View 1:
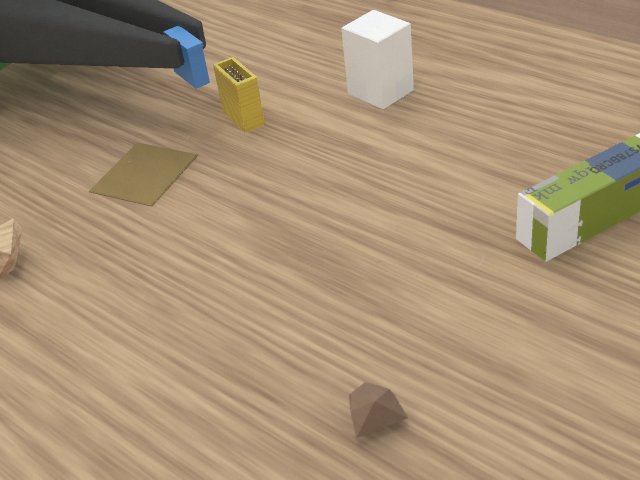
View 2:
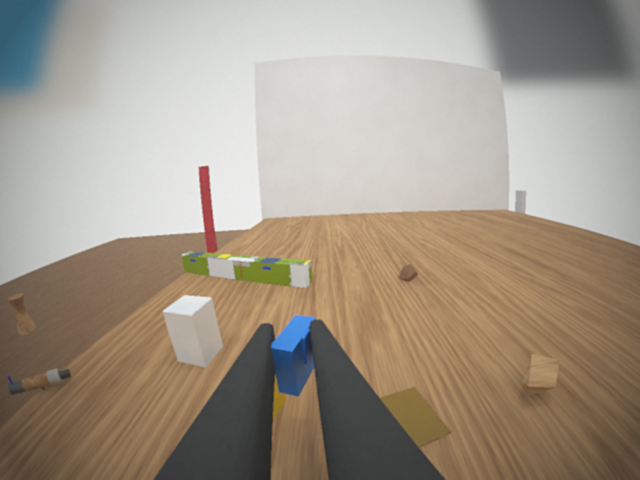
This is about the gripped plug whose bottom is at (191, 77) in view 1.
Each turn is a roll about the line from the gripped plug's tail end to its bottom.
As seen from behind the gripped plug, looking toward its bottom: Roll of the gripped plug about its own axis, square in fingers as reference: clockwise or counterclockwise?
clockwise
